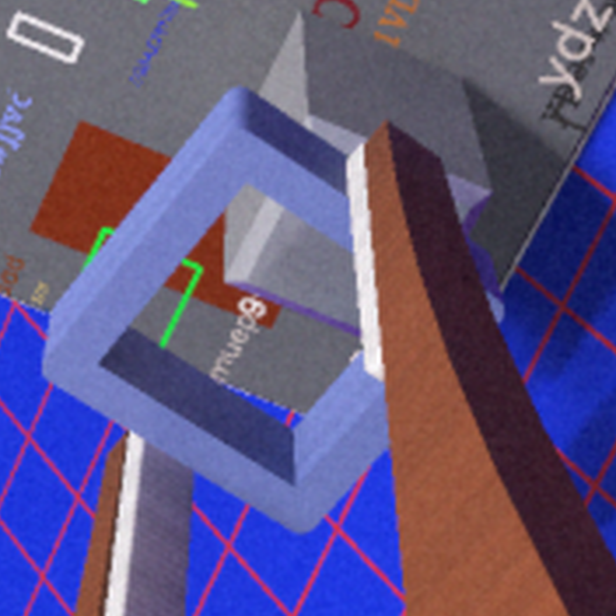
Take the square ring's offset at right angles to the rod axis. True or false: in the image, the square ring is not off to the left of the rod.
False
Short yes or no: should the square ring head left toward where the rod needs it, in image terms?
No
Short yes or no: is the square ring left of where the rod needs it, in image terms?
Yes
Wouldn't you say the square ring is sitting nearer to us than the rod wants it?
Yes
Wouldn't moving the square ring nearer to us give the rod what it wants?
No
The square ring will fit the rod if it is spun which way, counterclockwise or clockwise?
counterclockwise
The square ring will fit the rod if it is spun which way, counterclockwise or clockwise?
counterclockwise
